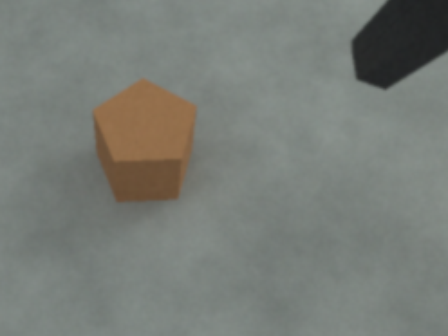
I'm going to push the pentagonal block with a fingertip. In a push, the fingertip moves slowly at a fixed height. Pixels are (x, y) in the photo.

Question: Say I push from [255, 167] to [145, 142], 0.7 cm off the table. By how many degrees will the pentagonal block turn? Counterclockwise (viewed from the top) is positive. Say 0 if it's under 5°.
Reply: 28
